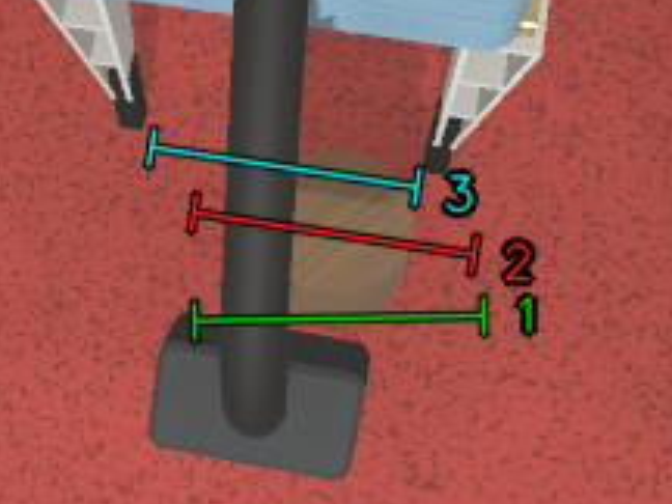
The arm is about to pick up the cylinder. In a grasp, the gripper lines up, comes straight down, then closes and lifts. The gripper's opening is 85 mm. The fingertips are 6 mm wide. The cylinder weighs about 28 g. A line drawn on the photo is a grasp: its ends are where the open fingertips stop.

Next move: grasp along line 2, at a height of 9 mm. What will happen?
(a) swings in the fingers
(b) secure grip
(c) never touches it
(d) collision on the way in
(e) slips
b
